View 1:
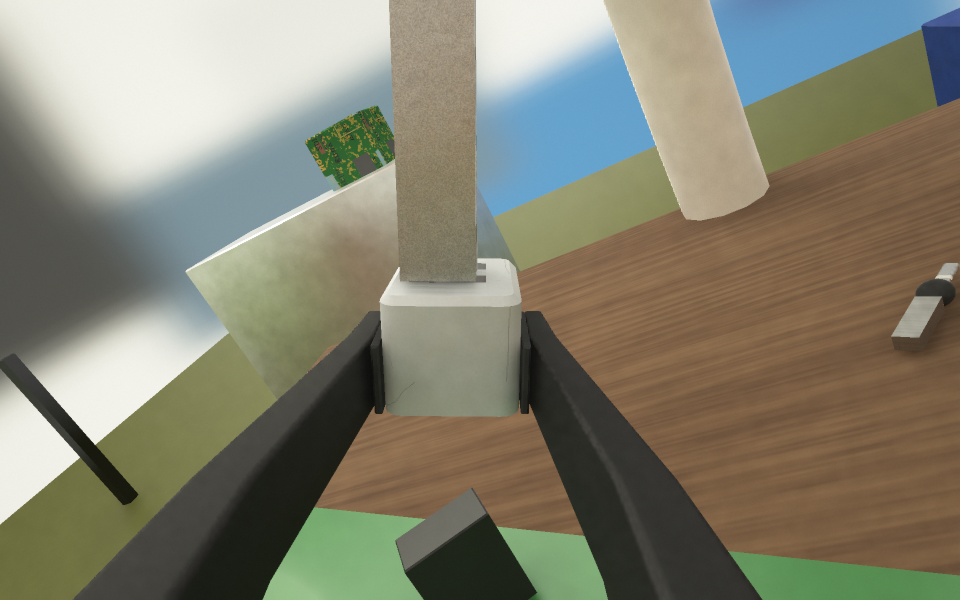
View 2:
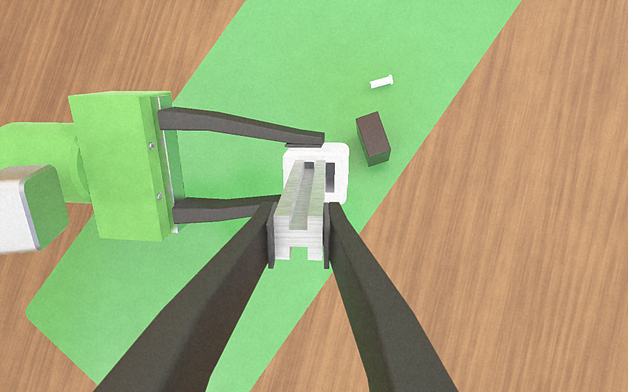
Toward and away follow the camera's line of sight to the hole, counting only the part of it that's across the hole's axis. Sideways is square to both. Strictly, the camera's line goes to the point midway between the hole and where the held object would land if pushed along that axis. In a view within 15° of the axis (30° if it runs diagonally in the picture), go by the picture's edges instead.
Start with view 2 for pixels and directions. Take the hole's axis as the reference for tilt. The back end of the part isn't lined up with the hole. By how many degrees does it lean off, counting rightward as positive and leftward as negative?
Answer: +4°
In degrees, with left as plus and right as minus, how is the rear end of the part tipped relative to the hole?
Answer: -4°
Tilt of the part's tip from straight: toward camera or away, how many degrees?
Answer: Away, 2°
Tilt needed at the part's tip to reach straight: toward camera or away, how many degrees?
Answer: Toward, 2°
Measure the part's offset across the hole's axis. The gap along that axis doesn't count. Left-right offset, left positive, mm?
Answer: 5 mm
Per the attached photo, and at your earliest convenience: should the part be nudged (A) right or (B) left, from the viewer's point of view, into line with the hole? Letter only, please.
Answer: A
